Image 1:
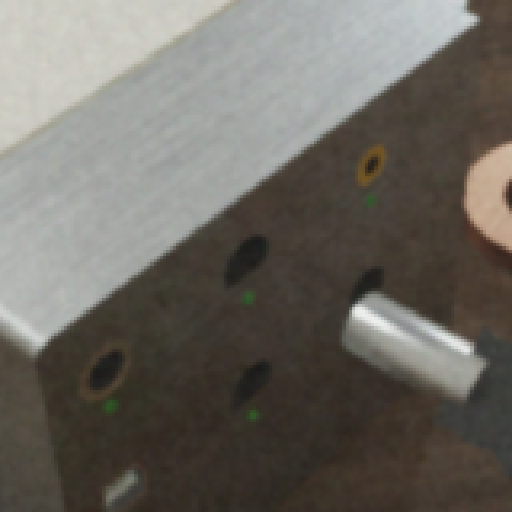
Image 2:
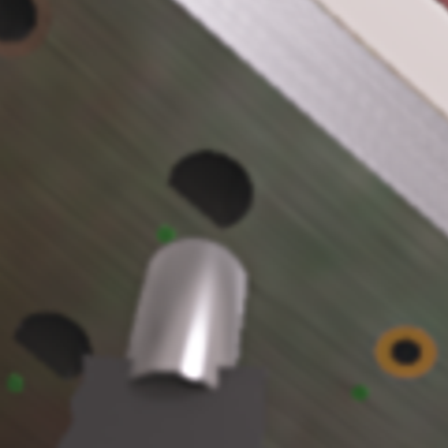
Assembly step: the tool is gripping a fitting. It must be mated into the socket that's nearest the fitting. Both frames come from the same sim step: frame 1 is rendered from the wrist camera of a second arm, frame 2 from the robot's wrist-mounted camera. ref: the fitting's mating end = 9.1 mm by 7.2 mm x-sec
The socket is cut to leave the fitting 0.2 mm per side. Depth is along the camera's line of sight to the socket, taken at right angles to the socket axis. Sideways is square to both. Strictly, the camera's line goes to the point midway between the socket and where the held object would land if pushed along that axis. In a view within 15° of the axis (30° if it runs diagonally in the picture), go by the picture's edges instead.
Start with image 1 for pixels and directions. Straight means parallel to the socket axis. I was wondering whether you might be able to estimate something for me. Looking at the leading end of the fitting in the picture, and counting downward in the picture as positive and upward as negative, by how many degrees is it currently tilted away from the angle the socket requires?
+4°
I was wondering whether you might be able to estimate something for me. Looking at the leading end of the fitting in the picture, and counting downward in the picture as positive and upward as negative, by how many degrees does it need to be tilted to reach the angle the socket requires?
-4°
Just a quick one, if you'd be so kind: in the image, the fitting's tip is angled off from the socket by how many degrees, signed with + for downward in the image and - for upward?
+4°
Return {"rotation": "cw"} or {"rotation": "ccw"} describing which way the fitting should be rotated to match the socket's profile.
{"rotation": "cw"}
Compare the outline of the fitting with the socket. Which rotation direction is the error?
Counterclockwise
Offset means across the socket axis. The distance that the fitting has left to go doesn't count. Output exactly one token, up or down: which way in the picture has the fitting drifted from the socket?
up
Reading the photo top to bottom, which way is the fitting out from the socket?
Toward the top
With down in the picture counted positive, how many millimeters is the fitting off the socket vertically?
-2.1 mm
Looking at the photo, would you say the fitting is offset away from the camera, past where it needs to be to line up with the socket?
No
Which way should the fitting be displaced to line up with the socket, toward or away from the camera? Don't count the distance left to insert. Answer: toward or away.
away
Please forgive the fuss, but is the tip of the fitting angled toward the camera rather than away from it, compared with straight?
Yes
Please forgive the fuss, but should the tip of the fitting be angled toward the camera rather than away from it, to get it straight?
No
